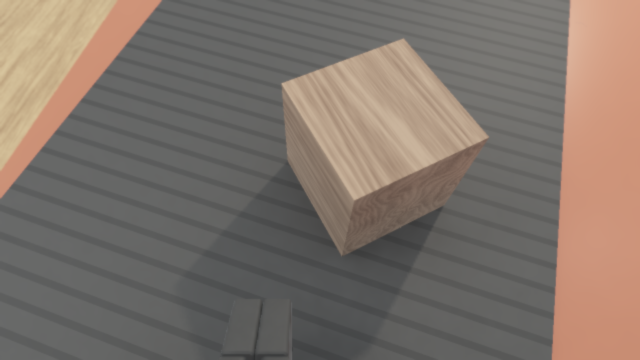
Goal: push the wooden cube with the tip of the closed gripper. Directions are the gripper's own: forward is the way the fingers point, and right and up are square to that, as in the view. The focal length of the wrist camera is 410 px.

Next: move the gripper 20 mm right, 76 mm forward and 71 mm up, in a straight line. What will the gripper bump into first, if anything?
The wooden cube
